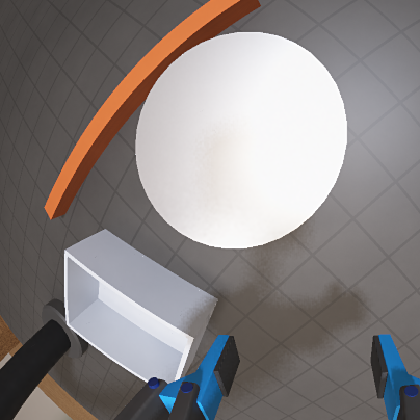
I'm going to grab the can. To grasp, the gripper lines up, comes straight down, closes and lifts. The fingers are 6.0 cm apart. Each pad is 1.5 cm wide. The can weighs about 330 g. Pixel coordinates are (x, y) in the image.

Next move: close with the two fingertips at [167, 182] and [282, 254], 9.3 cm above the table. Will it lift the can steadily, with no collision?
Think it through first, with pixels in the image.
Way in: clear.
The fingers overlap it by 2.9 cm from their tips.
They meet a corner or a slope.
That's too steep for friction to hold.
Answer: No
